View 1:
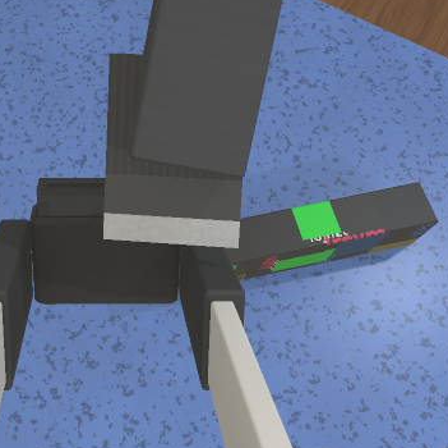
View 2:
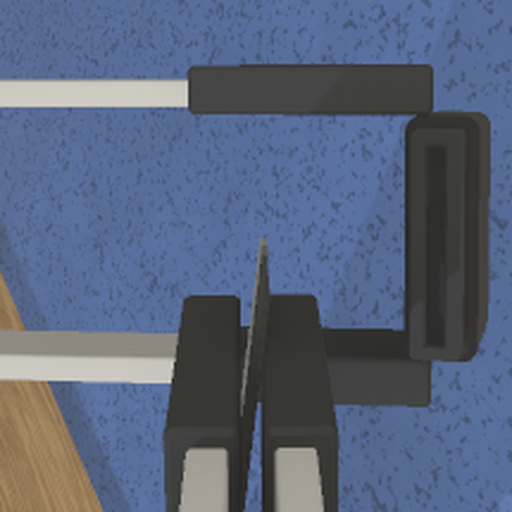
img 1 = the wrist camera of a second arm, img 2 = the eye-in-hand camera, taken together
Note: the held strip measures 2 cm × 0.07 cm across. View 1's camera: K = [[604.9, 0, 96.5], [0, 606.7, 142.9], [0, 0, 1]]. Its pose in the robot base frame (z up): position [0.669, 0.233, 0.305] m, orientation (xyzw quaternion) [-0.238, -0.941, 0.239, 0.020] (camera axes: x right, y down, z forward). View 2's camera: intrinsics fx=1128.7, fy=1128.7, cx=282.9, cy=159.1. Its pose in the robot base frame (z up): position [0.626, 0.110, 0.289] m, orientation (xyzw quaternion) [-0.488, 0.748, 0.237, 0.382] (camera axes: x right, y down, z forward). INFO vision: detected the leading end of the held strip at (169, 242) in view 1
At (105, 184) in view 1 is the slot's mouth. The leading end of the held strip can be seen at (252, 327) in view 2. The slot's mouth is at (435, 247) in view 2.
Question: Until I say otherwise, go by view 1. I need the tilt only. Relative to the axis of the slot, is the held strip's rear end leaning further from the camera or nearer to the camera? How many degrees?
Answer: 16 degrees further
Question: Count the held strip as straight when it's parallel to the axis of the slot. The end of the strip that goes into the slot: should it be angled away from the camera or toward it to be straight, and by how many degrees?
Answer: Away from the camera, 16°
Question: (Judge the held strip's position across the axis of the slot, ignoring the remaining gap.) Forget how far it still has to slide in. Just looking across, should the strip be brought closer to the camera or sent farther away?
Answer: farther away
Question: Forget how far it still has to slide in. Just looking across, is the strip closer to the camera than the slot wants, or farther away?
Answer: closer
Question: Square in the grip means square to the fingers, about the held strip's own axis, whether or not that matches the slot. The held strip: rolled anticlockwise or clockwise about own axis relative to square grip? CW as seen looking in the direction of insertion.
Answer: clockwise
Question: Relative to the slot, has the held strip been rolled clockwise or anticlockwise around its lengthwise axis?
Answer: clockwise
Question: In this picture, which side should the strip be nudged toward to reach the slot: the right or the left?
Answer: It should be nudged toward the left.
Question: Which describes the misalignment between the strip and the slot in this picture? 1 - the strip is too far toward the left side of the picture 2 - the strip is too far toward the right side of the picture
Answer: 2
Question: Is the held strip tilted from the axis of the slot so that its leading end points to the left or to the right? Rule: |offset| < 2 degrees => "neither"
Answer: neither
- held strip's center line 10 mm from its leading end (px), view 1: (173, 176)
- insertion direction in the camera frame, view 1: [0.01, 0.92, 0.40]
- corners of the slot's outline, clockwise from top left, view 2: (426, 147), (444, 147), (443, 346), (425, 345)
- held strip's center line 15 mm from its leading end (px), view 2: (253, 366)
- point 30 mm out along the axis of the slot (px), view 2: (391, 300)
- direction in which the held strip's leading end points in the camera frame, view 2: [-0.03, -0.11, 0.99]
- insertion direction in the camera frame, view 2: [0.25, -0.07, 0.97]
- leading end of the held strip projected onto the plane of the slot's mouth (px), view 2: (253, 326)
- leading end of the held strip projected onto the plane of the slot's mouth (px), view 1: (169, 245)
